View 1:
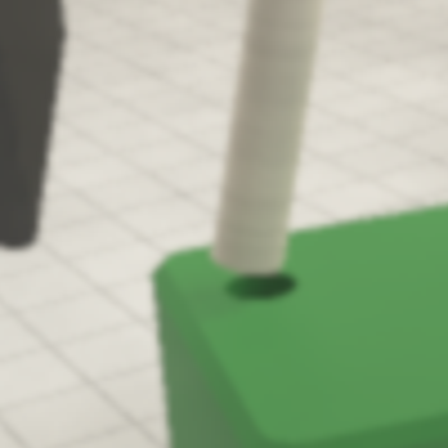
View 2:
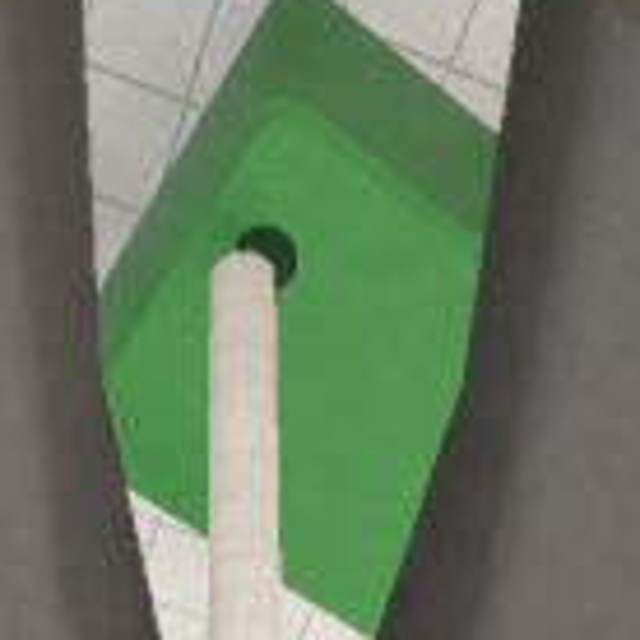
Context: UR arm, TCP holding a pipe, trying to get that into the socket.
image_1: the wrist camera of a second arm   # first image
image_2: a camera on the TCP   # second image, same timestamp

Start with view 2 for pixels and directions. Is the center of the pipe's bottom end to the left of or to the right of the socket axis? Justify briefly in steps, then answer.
Leading end at [242, 281], socket at [264, 259]
Gap along the axis ≈ 4.5 mm
Pushed straight in, it lands at [245, 263]
Its miss has a component of 18.8 px to the left
Scale that way ≈ 7.98 px/mm
Offset = 18.8 / 7.98 = 2.4 mm
=> Left
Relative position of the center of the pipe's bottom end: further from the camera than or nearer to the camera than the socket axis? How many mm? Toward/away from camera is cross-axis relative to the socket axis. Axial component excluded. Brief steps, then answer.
View 2: leading end at [242, 281], socket at [264, 259]
View 1: leading end at [247, 257], socket at [261, 285]
Let g be the gap along the axis, d the offset away from view 2's camera, and s the offset to the right in view 2
s ≈ -2.4 mm
In view 2 it looks 2.6 mm out along the axis: 0.42 g + 0.91 d + 0.01 s = 2.6
In view 1 it looks 3.3 mm out along the axis: 0.92 g - 0.31 d + 0.25 s = 3.3
Solving: g = 4.5 mm, d = 0.8 mm
=> Further, 0.8 mm
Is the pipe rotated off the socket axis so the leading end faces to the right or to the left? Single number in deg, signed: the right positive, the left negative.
-6
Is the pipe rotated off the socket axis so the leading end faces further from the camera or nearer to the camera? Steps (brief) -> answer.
If it were straight, the pipe would be seen about 25° from end-on
It's seen about 37° from end-on
Its tail end leans 37 - 25 = 12° further from the camera, so its leading end points nearer to the camera
=> Nearer
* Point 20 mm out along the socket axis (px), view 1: [247, 116]
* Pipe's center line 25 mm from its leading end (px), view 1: [279, 45]
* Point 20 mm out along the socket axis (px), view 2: [253, 340]
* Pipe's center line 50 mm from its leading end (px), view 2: [243, 595]
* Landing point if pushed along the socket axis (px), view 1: [250, 294]
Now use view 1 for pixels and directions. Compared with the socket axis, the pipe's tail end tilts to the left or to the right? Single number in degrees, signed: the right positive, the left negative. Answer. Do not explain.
12
